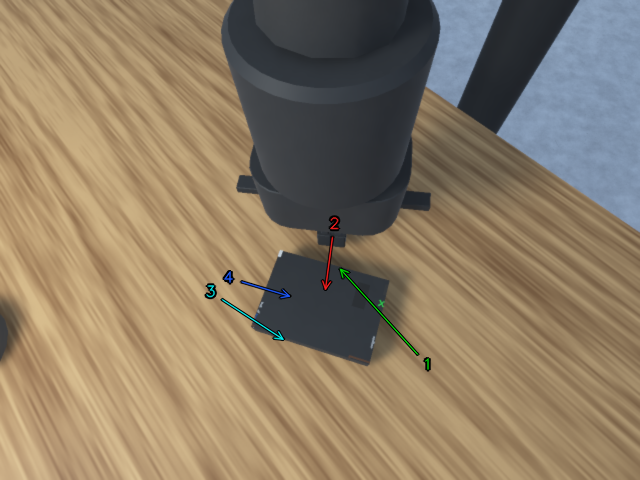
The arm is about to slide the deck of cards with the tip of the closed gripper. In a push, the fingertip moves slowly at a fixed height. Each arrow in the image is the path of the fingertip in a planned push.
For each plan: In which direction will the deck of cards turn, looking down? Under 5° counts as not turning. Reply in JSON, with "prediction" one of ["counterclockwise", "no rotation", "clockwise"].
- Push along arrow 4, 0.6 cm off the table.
{"prediction": "no rotation"}
